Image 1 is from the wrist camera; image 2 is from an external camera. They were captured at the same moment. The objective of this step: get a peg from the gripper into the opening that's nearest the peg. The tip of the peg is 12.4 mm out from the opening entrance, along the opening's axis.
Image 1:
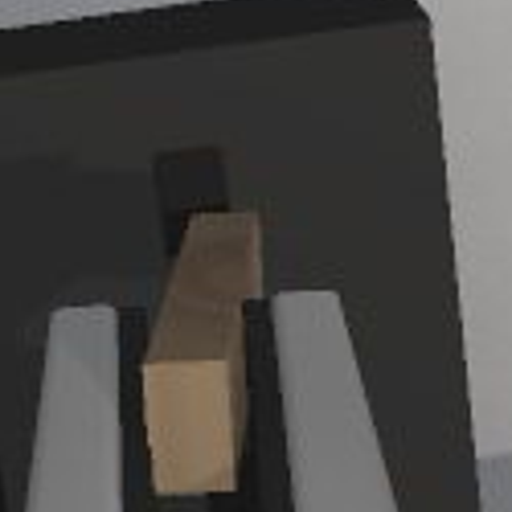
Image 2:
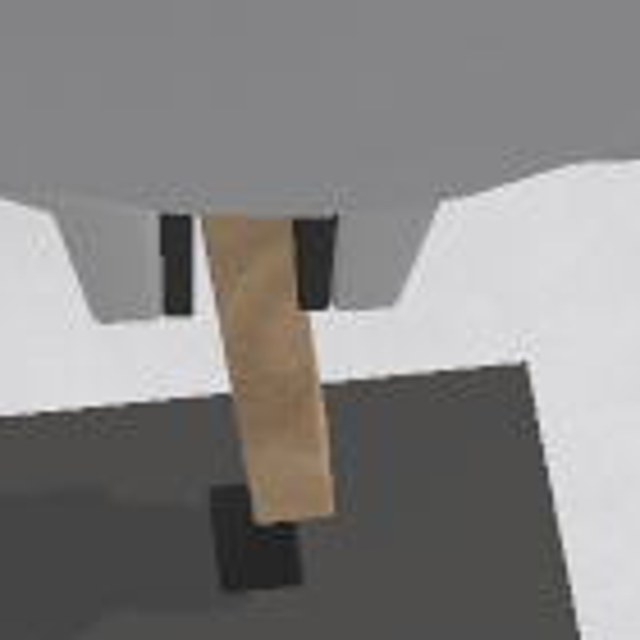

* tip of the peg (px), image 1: (228, 265)
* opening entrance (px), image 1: (193, 202)
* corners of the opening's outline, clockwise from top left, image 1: (151, 153), (221, 144), (235, 251), (165, 260)
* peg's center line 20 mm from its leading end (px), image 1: (212, 331)
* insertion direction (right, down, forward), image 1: [0.04, -0.28, 0.96]
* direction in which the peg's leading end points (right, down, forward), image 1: [0.13, -0.29, 0.95]
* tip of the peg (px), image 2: (290, 467)
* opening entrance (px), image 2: (255, 536)
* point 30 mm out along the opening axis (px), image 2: (250, 285)
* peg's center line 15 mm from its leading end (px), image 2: (269, 343)
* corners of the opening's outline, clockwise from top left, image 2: (206, 487), (289, 478), (305, 585), (221, 594)
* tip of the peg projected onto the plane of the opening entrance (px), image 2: (291, 566)
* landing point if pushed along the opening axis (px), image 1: (223, 232)
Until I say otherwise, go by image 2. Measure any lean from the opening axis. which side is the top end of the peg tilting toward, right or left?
left
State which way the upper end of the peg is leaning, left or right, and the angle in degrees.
Left, 5 degrees
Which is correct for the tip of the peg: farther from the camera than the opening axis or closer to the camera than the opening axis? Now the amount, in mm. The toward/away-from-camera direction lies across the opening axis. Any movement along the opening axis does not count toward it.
3 mm closer
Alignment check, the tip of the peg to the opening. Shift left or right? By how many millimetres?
3 mm left
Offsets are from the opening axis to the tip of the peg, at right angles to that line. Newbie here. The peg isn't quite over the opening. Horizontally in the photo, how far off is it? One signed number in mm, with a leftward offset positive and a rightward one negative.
-3 mm
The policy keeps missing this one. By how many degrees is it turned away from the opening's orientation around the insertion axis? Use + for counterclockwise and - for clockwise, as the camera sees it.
-4°
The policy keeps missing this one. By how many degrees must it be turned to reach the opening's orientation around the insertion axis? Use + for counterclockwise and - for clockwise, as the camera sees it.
4°
